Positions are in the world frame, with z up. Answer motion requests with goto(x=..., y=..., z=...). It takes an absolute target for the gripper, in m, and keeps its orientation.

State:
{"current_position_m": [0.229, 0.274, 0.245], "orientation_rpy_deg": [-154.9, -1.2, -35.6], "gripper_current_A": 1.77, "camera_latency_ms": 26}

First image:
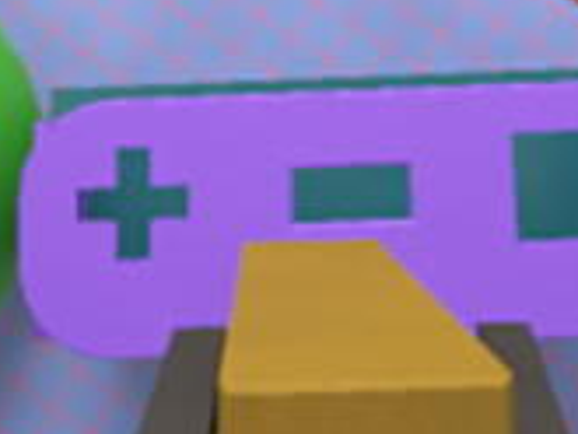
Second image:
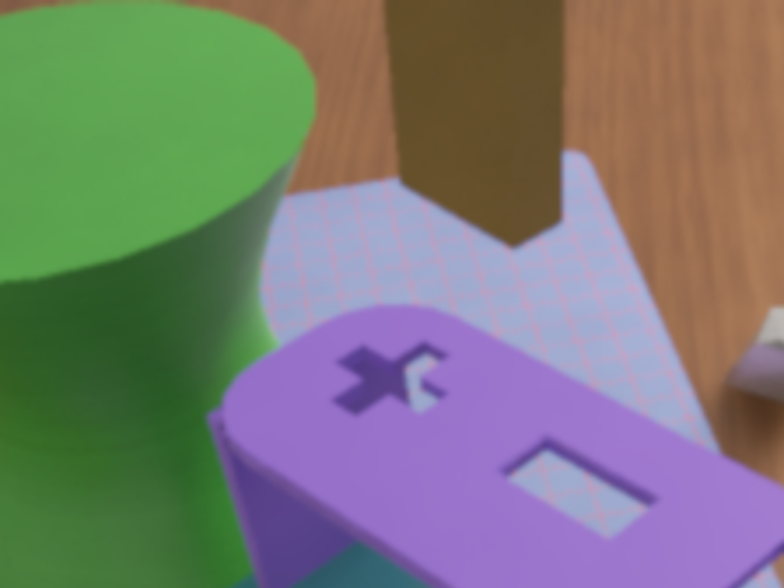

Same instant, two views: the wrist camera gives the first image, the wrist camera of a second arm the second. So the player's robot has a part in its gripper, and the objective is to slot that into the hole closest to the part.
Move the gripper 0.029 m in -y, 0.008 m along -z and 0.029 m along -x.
goto(x=0.200, y=0.245, z=0.237)
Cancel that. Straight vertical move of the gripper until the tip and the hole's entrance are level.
goto(x=0.229, y=0.274, z=0.205)
